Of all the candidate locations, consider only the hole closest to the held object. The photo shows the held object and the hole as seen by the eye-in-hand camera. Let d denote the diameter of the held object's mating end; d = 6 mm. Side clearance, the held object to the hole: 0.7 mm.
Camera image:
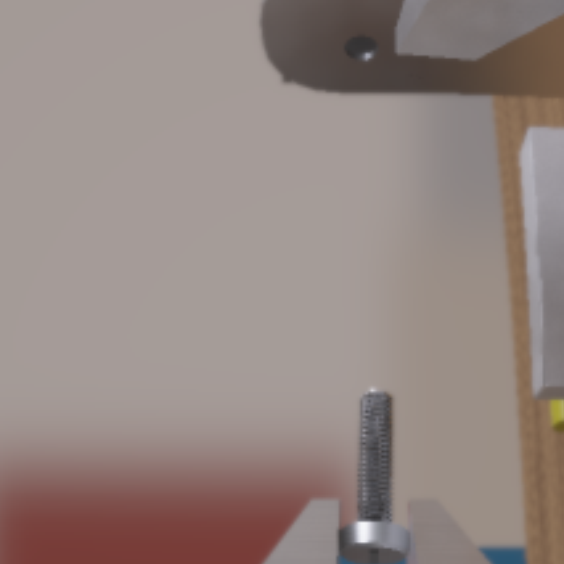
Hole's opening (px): (361, 48)
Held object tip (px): (376, 397)
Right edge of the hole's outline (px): (378, 48)
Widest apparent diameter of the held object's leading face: 33 px
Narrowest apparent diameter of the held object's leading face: 15 px
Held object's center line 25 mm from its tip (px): (374, 534)
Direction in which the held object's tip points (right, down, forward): [0.02, -0.91, 0.42]
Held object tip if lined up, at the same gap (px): (362, 387)
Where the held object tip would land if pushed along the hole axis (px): (372, 60)
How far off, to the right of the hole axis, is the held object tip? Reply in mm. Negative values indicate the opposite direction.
+2.4
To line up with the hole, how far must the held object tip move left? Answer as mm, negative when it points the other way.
+2.4
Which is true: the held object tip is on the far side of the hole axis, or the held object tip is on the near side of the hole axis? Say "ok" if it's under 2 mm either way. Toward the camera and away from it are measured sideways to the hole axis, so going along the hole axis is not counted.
Far side
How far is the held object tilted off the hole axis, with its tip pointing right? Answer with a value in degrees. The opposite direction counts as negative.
+1
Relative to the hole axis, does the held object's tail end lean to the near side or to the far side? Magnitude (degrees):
Near side, 2°
